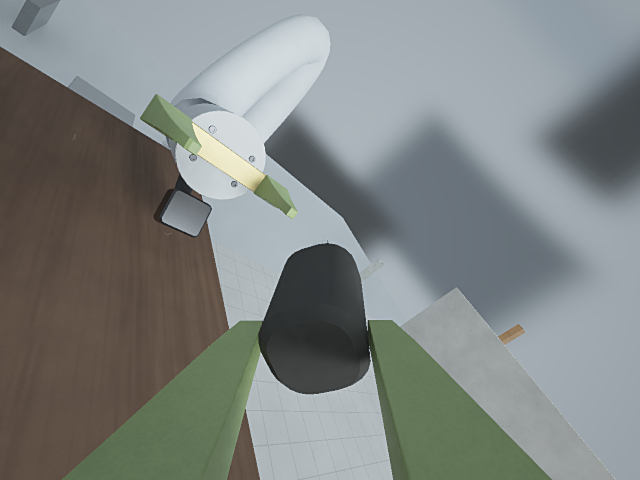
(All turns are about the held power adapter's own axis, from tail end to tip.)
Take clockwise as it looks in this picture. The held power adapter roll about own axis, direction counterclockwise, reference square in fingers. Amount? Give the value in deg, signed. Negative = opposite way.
17
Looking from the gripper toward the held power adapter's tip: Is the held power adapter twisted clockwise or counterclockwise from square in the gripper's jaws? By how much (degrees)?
counterclockwise, 17°
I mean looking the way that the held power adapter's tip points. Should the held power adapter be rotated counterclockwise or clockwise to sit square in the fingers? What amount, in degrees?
clockwise, 17°
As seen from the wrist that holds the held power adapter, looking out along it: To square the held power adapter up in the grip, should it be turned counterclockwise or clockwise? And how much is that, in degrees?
clockwise, 17°
